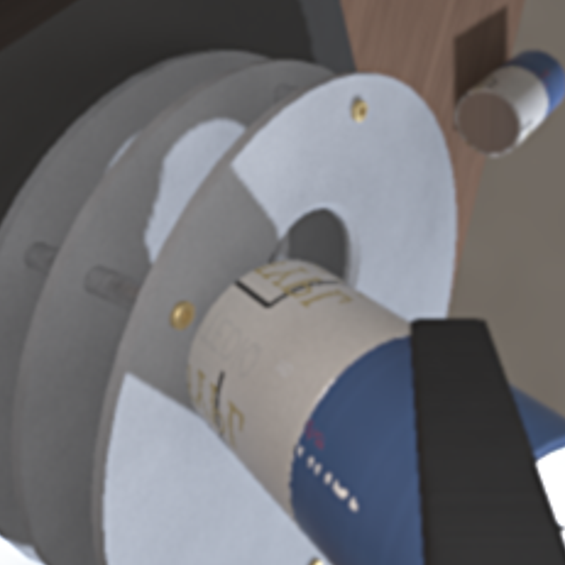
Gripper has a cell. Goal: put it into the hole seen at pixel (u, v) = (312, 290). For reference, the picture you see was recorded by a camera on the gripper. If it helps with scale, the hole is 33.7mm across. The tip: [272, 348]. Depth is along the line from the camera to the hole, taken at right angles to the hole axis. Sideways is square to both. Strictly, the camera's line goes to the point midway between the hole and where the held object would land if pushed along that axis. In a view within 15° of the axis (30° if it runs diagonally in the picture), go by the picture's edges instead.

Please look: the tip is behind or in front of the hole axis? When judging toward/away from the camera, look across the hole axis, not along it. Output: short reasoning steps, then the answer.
Tip at [272, 348], hole at [312, 290]
Gap along the axis ≈ 5.9 mm
Pushed straight in, it lands at [247, 337]
Its miss has a component of 43.3 px toward the viewer
Scale that way ≈ 2.75 px/mm
Offset = 43.3 / 2.75 = 15.7 mm
Answer: in front
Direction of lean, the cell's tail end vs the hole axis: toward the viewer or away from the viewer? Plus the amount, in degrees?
19 degrees toward
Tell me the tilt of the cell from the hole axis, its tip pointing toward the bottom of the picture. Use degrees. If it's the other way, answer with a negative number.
-10
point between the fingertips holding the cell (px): [442, 432]
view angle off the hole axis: 59 degrees
